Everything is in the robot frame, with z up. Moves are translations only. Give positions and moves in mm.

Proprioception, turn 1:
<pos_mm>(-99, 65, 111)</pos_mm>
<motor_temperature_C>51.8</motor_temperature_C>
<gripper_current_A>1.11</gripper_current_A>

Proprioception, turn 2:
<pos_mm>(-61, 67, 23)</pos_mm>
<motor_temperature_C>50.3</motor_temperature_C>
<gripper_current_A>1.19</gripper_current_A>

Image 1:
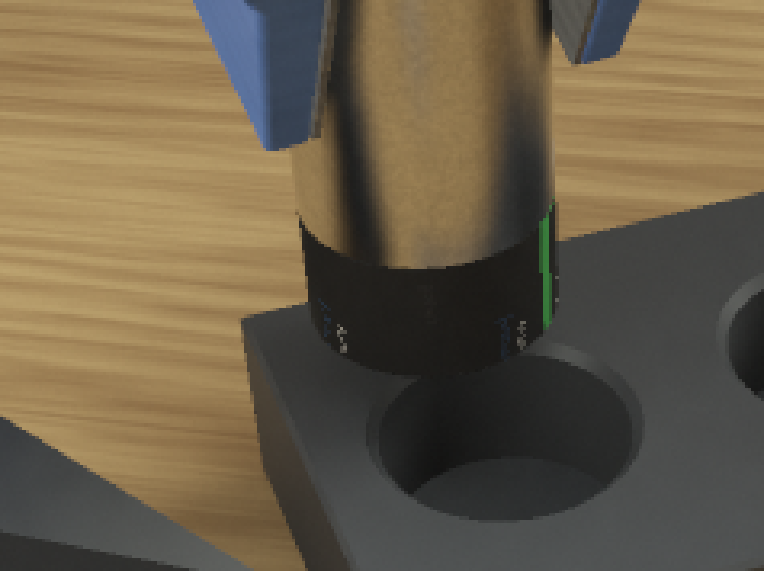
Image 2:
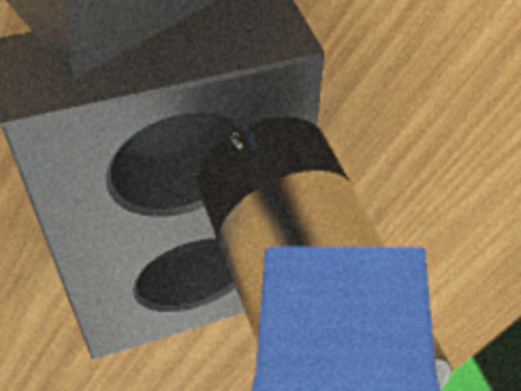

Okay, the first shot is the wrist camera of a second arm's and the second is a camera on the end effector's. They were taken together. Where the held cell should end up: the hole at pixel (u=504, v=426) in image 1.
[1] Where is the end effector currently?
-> (-61, 67, 23)
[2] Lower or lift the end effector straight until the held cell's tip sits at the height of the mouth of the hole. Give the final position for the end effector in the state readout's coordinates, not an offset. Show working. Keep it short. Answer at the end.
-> Now at (-61, 67, 23)
Move by (0, 0, -7)
x: -61 + 0 = -61
y: 67 + 0 = 67
z: 23 - 7 = 16
Final answer: (-61, 67, 16)
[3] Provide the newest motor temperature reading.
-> 50.3 C
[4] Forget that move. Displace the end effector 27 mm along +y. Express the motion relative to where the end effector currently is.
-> (0, 27, 0)
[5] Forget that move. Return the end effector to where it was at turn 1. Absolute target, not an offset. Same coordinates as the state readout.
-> (-99, 65, 111)
